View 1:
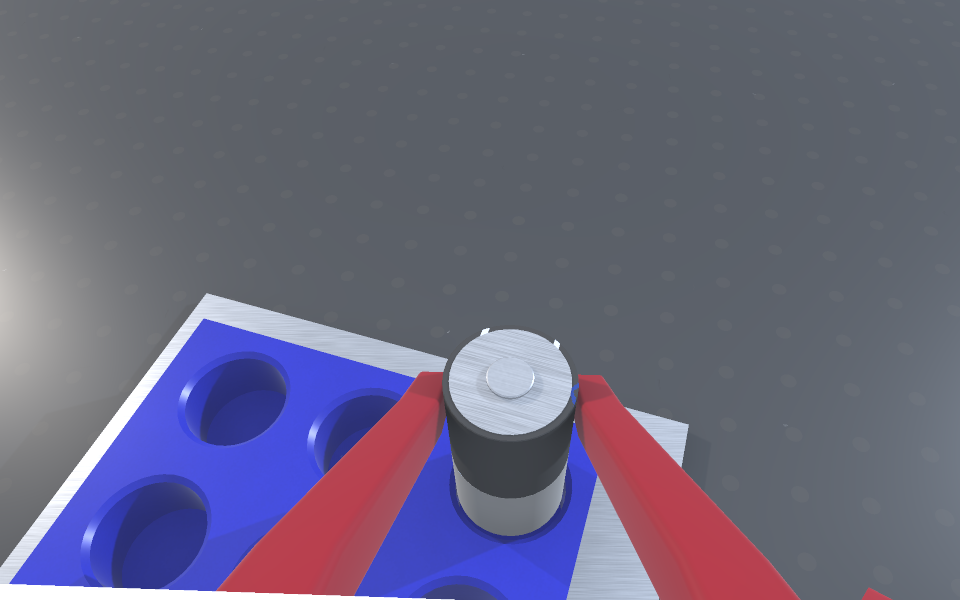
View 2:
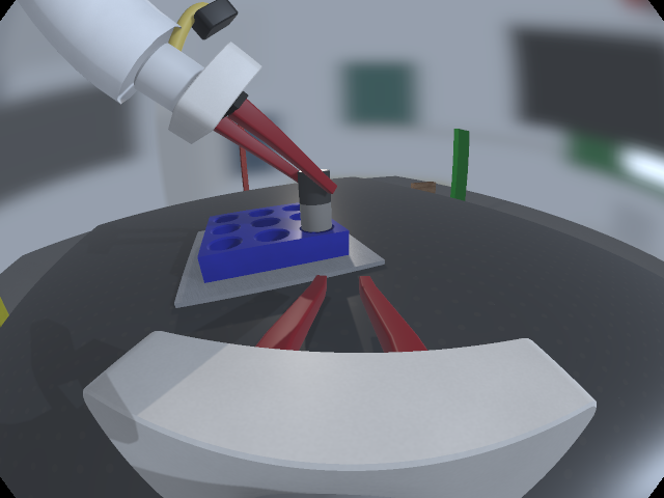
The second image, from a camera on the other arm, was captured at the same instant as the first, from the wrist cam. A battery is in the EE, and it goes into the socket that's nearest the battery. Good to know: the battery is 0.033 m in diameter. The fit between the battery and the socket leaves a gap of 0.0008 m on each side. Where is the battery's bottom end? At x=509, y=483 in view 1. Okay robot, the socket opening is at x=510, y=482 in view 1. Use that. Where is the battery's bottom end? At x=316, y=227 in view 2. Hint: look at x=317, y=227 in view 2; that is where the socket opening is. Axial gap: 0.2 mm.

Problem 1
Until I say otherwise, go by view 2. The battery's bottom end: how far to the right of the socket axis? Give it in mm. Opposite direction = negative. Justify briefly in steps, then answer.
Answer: Leading end at x=316, y=227, socket at x=317, y=227
Gap along the axis ≈ 0.2 mm
Pushed straight in, it lands at x=316, y=227
Its miss has a component of 0.4 px to the left
Scale that way ≈ 0.93 px/mm
Offset = 0.4 / 0.93 = 0.4 mm
Answer: -0.4
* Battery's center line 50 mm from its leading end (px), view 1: x=510, y=402
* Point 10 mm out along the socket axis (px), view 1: x=510, y=468
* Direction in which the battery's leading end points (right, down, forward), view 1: [0.03, 0.62, 0.78]
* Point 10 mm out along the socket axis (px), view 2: x=316, y=218
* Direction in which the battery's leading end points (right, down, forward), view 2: [0.03, 0.92, 0.40]
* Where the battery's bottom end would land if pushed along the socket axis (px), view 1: x=509, y=483
